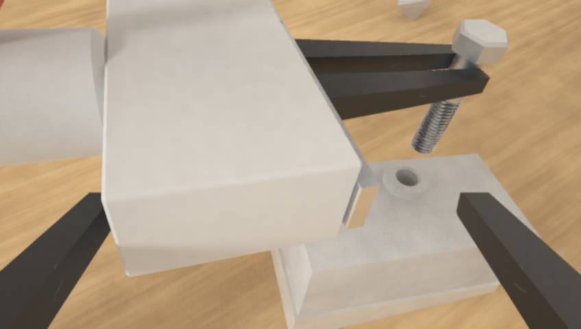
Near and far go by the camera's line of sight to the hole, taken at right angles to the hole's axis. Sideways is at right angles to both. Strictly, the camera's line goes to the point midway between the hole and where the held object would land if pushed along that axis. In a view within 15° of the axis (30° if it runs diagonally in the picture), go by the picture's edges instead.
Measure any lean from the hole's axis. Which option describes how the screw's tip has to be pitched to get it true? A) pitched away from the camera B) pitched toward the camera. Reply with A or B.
B
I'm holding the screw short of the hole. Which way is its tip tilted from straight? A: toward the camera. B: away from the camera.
B
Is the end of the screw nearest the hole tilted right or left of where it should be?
left
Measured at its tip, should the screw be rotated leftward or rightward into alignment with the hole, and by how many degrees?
Rightward, 1.9°
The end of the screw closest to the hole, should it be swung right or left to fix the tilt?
It should be swung right.
